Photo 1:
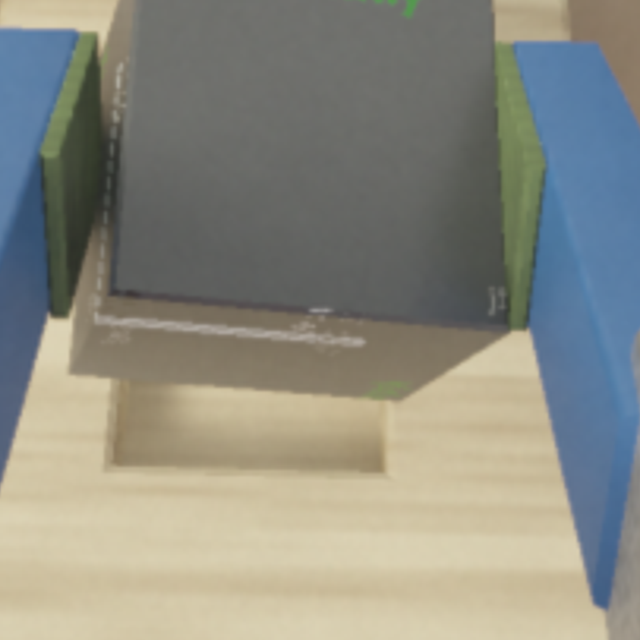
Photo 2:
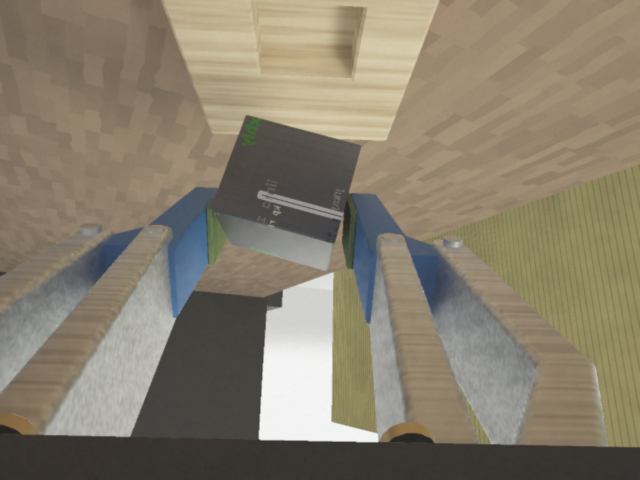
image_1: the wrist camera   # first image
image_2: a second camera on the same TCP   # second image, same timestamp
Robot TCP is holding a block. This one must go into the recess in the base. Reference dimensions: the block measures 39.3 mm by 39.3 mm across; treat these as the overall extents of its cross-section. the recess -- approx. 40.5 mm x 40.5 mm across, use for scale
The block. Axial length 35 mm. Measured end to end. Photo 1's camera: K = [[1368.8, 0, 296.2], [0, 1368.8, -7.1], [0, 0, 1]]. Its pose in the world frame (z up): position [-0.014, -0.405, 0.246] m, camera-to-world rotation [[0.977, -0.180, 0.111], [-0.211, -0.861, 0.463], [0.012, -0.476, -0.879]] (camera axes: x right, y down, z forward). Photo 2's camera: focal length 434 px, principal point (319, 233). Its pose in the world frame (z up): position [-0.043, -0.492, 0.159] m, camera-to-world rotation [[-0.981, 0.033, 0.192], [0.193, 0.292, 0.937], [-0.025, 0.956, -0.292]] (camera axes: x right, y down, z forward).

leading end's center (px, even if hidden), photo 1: (244, 226)
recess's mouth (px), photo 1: (254, 330)
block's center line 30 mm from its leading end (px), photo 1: (307, 137)
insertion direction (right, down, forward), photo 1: [-0.01, 0.48, 0.88]
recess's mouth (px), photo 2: (306, 46)
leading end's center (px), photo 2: (303, 156)
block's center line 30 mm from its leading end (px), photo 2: (279, 231)
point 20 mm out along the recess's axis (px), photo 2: (304, 89)
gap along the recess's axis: 49 mm
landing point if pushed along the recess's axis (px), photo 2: (307, 46)
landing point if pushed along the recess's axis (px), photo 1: (251, 331)
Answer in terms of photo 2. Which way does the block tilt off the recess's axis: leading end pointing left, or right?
right
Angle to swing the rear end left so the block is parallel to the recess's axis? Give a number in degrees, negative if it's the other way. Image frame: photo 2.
-14
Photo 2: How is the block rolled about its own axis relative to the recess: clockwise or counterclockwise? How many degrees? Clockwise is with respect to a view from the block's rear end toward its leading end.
0°
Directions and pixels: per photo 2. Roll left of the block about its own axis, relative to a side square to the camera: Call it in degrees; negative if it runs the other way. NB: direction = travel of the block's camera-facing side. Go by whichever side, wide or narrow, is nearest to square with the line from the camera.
8
